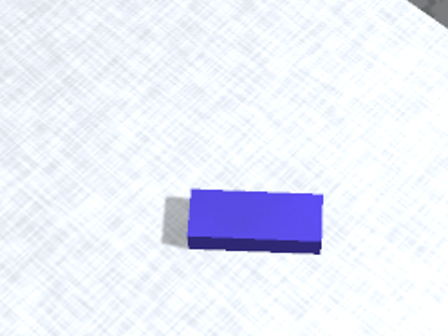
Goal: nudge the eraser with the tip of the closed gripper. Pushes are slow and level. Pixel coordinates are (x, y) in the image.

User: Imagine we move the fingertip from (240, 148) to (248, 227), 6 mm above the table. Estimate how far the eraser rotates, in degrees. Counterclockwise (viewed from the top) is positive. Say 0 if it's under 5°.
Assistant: 26
